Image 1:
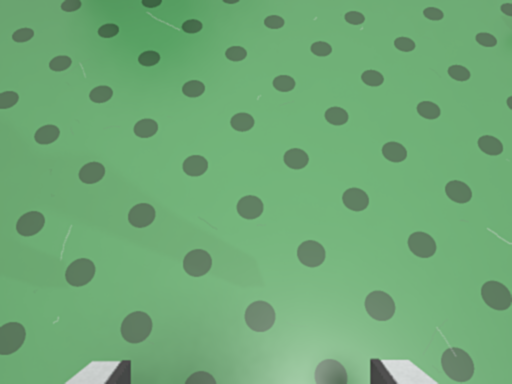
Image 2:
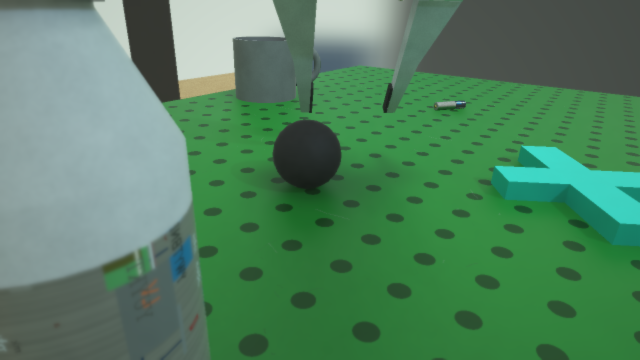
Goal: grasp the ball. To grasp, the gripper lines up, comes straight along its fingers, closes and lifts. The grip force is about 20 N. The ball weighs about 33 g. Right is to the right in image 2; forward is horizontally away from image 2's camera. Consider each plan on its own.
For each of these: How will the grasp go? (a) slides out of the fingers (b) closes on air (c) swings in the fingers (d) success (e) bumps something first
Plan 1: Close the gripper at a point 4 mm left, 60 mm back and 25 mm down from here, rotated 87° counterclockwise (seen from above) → b
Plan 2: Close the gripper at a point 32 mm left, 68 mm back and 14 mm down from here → d
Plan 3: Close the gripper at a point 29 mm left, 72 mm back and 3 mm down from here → a
